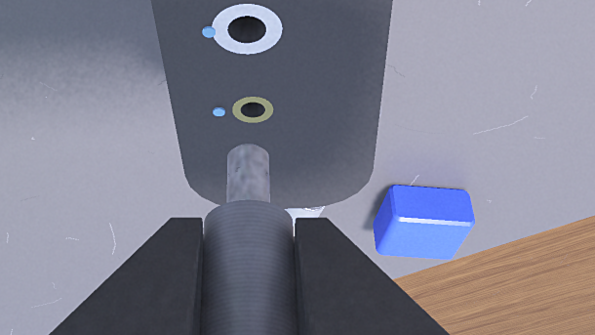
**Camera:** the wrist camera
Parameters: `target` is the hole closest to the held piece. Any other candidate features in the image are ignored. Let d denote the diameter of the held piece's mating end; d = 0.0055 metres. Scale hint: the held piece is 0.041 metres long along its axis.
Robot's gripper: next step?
It's lined up and straight, so guide it straight in.
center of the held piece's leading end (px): [248, 152]
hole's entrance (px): [246, 29]
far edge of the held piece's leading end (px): [248, 160]
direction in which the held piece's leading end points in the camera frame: [0.01, -0.75, 0.66]
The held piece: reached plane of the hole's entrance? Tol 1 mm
no
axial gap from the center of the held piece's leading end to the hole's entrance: 23 mm
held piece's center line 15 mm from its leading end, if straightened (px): [248, 253]
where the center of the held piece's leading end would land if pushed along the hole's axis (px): [247, 29]
